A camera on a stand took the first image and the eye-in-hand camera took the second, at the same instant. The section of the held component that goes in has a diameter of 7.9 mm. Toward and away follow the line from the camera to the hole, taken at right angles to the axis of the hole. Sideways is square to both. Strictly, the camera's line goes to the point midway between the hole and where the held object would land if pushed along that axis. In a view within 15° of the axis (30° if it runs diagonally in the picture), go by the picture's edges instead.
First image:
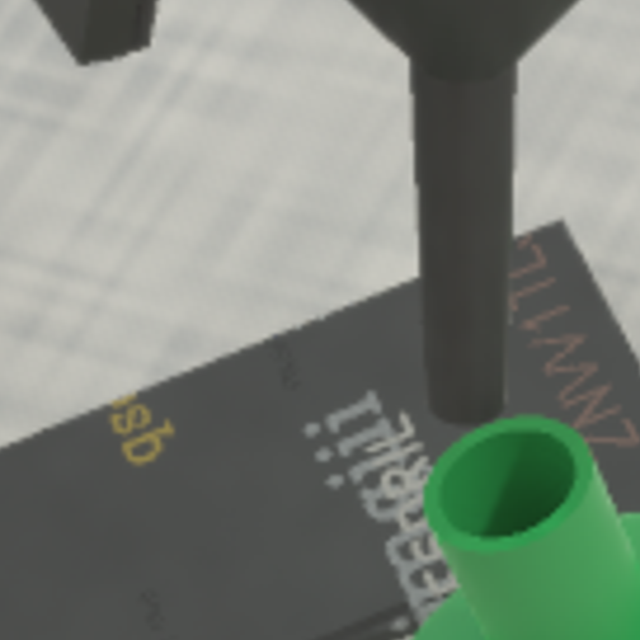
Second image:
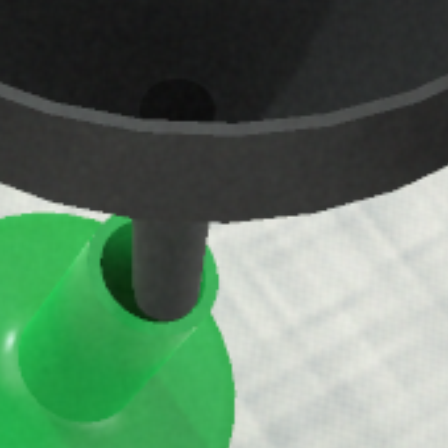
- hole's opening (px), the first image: x=507, y=483
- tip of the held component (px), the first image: x=466, y=400
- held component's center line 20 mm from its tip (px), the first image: x=464, y=196
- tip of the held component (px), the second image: x=166, y=290
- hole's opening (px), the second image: x=153, y=270
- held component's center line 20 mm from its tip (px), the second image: x=173, y=188
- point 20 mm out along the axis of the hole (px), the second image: x=226, y=180
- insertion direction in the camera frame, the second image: [-0.35, 0.52, 0.78]
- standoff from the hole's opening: 0.55 cm
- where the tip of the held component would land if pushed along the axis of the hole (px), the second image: x=147, y=313
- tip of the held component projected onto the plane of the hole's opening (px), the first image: x=487, y=445
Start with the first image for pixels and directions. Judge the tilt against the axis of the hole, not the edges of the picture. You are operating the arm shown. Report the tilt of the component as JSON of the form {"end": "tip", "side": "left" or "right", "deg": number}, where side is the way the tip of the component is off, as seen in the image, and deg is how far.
{"end": "tip", "side": "left", "deg": 18}
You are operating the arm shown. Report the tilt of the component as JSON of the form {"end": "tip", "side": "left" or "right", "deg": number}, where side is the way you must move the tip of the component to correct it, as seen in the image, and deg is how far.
{"end": "tip", "side": "right", "deg": 18}
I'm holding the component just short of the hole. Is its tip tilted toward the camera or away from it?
Toward the camera.
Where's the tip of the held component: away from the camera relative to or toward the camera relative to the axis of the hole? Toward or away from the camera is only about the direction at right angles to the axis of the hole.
away
